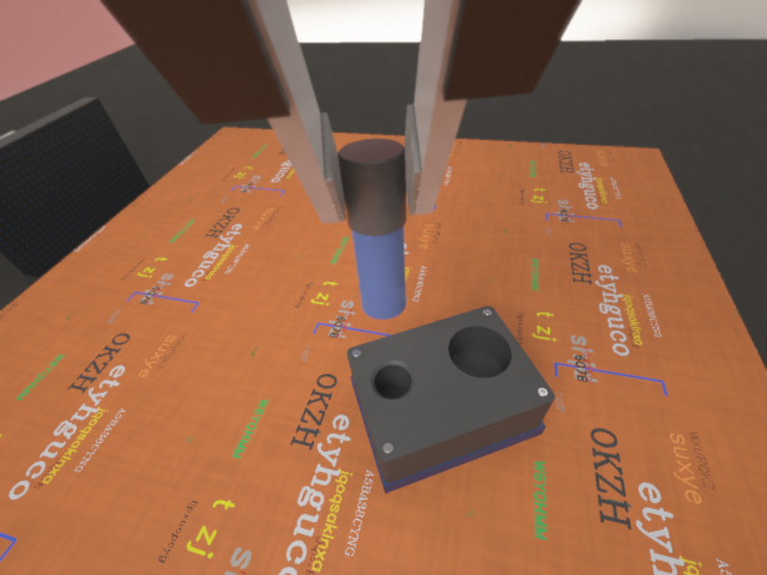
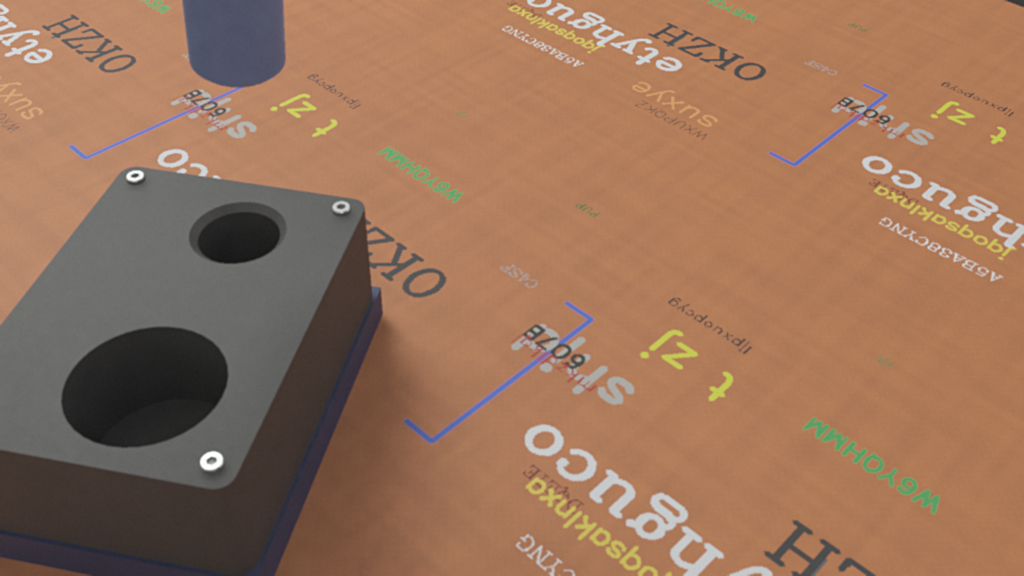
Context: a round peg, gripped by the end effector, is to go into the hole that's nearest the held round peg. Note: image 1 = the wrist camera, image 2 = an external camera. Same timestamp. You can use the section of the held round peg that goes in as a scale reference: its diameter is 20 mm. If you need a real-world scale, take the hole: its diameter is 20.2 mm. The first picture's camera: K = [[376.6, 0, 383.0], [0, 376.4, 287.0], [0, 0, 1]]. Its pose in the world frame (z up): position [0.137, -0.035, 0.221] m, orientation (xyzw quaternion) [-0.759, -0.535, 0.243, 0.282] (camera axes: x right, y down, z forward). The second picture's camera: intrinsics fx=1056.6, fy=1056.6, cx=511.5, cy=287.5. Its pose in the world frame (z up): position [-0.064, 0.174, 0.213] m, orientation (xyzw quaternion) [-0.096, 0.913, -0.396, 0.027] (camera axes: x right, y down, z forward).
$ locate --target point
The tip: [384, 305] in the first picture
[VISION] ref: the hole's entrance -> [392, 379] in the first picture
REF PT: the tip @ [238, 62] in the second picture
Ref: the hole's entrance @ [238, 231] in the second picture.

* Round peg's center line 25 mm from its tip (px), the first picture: [380, 260]
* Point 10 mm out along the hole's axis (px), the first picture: [391, 369]
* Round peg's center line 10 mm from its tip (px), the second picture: [234, 21]
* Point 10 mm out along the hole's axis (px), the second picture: [231, 200]
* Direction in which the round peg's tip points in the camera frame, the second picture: [-0.12, 0.68, 0.72]
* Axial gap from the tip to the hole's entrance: 50.2 mm
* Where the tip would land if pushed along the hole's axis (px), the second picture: [268, 241]
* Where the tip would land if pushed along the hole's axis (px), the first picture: [390, 365]
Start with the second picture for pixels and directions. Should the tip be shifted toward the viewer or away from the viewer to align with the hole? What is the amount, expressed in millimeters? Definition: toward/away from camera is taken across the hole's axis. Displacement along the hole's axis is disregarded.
Away, 5.4 mm
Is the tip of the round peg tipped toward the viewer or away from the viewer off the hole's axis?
Away
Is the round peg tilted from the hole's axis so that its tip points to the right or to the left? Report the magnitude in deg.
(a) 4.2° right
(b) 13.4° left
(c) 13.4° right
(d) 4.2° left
d
